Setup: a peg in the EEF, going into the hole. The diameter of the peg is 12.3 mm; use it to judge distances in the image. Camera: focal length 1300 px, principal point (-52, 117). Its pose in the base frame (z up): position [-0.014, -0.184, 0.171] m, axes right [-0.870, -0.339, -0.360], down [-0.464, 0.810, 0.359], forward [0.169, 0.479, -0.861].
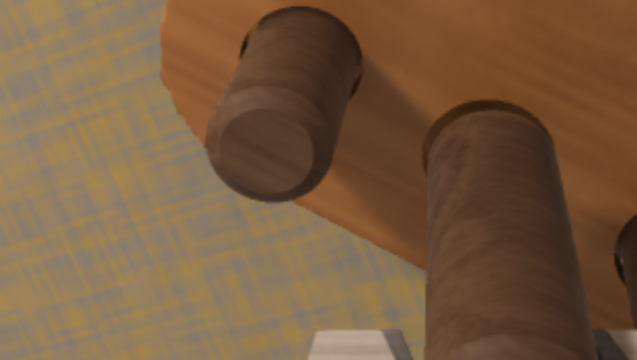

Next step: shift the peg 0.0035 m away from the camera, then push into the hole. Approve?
Yes. It's already straight, so go ahead.

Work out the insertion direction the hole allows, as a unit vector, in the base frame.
[0.00, 0.00, -1.00]

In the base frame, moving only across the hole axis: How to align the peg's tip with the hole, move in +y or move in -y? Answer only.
+y

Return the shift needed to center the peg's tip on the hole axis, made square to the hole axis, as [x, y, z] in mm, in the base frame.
[-1.4, 3.2, 0.0]

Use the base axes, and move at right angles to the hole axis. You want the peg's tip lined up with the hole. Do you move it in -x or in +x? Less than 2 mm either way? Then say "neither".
neither

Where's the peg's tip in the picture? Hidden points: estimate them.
(491, 159)

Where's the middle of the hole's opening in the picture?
(487, 157)

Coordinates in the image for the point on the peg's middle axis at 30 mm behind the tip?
(503, 300)

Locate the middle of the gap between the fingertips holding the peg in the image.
(485, 345)

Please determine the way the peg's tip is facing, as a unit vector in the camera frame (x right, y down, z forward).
[0.33, -0.36, 0.87]

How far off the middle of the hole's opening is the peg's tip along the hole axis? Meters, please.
0.0089 m

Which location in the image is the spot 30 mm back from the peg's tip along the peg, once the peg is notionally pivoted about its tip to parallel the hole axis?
(490, 298)

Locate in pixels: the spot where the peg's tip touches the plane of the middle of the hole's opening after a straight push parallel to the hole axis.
(491, 128)
